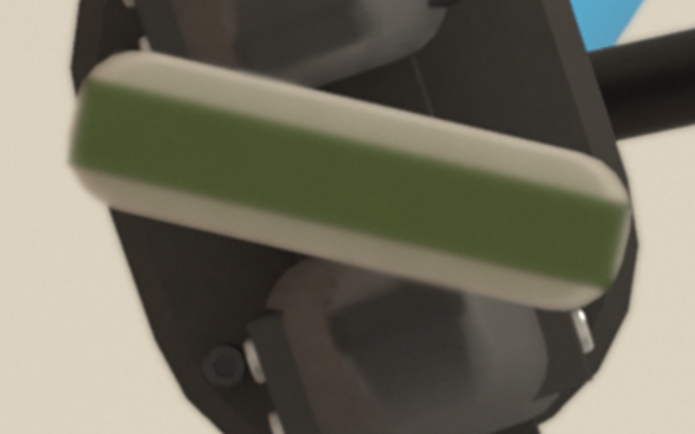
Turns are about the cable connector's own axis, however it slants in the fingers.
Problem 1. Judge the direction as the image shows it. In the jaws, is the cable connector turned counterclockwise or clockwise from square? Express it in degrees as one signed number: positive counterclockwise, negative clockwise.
-32
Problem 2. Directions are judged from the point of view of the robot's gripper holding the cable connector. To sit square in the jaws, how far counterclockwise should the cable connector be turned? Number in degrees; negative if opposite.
-32
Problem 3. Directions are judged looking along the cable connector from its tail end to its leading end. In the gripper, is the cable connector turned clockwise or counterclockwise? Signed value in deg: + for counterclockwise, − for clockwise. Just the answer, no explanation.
32
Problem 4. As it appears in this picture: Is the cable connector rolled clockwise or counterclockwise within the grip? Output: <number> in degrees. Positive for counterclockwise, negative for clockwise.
-32
